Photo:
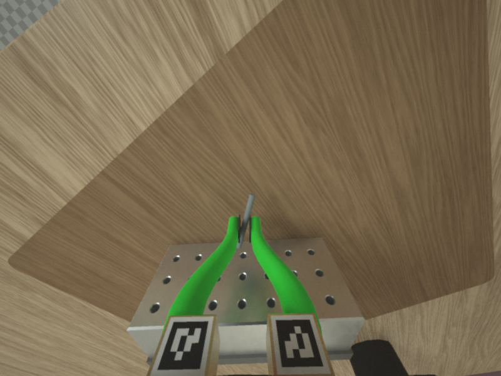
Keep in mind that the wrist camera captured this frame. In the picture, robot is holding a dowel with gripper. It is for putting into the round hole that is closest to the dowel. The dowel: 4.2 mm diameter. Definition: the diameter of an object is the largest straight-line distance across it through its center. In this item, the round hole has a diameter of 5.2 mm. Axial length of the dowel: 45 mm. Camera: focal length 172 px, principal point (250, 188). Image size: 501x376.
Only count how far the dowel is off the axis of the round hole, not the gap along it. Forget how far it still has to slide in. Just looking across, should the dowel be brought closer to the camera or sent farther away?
farther away

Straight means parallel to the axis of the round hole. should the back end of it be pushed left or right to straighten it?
left

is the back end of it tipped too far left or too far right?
right

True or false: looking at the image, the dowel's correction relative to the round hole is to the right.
True

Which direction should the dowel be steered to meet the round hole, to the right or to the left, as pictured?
It should be steered to the right.

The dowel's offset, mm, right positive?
-2.7 mm

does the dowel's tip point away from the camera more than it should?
no
